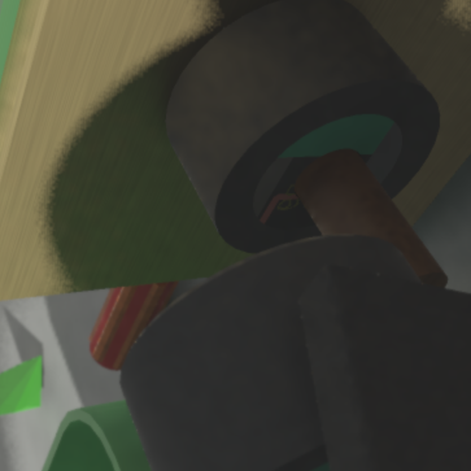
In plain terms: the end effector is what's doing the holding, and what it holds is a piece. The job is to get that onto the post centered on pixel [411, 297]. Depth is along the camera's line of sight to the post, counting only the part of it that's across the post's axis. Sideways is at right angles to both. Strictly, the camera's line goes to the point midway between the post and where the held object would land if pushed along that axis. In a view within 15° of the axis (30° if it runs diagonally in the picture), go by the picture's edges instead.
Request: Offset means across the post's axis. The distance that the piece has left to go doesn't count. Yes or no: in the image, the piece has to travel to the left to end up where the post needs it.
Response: No
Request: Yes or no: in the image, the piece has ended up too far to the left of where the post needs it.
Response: Yes
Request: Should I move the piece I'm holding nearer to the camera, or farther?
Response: I should move it farther.
